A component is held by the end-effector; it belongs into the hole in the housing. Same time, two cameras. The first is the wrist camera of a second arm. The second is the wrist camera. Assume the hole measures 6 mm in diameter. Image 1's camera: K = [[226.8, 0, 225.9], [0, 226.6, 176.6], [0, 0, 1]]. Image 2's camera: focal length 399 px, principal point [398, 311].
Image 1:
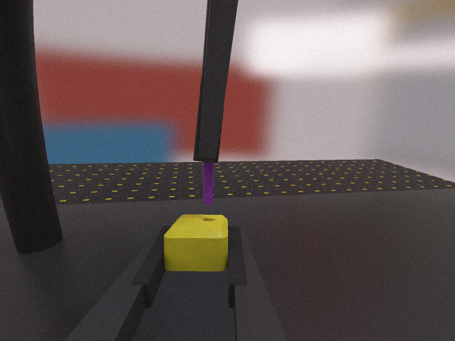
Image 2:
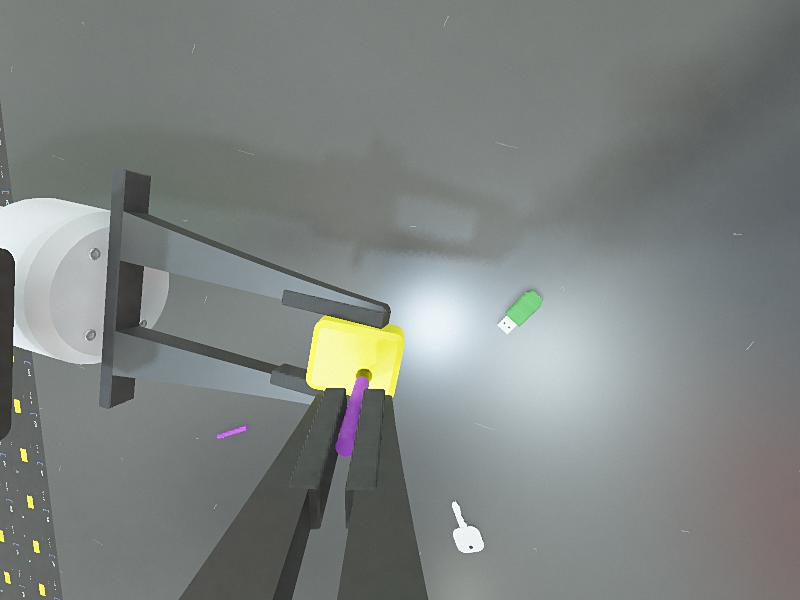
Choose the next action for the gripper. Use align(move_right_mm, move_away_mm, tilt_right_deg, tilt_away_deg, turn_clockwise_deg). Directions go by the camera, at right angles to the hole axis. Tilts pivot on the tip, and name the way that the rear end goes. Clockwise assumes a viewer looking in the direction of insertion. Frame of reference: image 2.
align(0.1, 0.3, 0, 0, 0)
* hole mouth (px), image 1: [209, 219]
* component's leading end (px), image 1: [208, 203]
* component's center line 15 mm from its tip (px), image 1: [208, 173]
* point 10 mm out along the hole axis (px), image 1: [209, 199]
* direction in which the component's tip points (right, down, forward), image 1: [0.00, 1.00, 0.06]
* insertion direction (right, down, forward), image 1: [-0.01, 1.00, 0.06]
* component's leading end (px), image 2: [362, 383]
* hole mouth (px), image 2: [364, 376]
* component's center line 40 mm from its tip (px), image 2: [346, 442]
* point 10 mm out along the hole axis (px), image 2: [361, 386]
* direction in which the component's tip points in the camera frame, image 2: [0.01, -0.19, 0.98]
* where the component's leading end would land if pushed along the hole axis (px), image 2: [364, 375]
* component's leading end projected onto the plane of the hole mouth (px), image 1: [208, 219]
